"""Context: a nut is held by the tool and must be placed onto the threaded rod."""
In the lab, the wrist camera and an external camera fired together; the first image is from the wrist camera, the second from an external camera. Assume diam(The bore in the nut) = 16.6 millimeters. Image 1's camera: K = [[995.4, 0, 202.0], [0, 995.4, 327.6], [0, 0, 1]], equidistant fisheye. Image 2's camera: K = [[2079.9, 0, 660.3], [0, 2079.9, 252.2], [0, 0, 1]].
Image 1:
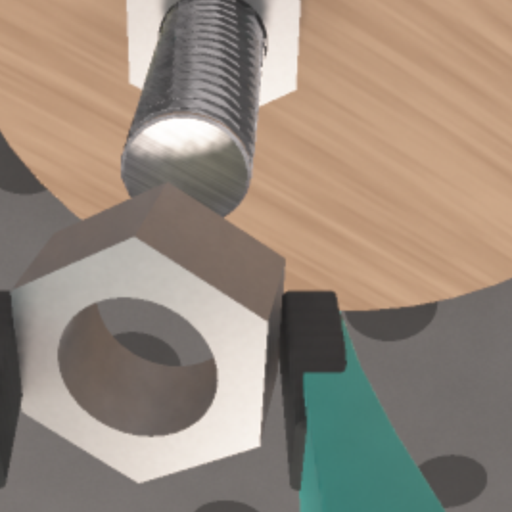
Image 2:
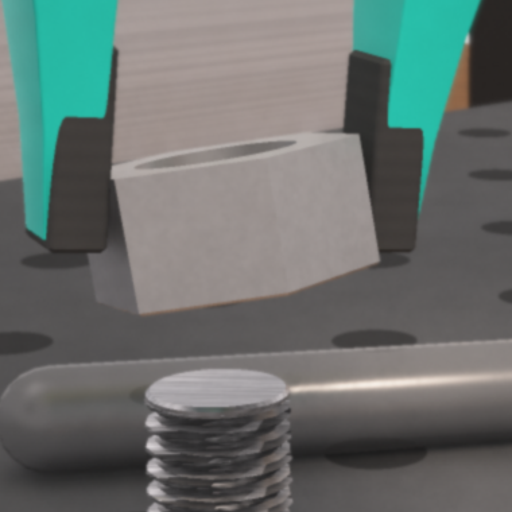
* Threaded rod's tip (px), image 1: (185, 173)
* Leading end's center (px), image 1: (167, 303)
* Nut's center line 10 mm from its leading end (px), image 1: (145, 351)
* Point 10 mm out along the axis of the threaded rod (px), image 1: (175, 220)
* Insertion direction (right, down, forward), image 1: [0.09, -0.64, 0.77]
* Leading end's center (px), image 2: (238, 284)
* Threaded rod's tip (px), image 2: (218, 387)
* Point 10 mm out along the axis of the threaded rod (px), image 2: (216, 298)
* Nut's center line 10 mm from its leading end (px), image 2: (222, 189)
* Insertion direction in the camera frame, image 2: [-0.03, 0.97, 0.22]
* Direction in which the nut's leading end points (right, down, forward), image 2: [0.14, 0.98, 0.15]
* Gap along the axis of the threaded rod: 14 mm
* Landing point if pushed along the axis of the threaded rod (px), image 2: (240, 409)
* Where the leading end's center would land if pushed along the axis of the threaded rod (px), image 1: (180, 234)

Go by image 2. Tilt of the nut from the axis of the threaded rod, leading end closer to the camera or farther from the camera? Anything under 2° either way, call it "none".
Closer

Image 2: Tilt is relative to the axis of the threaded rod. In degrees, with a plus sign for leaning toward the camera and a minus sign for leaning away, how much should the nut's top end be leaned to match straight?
+6°

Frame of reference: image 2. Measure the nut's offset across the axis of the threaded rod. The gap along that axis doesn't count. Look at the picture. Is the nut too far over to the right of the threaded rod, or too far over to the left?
right

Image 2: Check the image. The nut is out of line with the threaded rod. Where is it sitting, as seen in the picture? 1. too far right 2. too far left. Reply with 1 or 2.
1

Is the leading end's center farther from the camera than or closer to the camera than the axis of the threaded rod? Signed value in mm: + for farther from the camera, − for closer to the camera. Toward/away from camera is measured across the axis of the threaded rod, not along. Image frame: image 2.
-8

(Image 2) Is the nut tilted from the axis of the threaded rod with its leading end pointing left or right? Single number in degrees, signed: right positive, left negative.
9

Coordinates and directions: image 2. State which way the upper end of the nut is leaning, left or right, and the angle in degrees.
Left, 9 degrees

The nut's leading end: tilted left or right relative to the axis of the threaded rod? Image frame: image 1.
Right

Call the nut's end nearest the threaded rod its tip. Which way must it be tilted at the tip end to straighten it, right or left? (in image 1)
left
